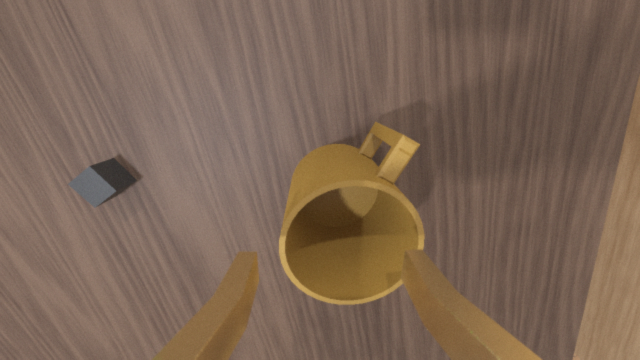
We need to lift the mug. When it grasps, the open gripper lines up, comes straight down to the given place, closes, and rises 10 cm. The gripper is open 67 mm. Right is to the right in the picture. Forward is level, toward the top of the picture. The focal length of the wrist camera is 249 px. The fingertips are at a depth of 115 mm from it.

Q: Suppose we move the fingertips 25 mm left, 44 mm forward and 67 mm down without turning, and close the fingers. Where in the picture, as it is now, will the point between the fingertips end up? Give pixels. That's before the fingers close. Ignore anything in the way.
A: [285, 142]

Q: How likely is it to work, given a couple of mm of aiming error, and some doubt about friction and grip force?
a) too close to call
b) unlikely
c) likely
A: b
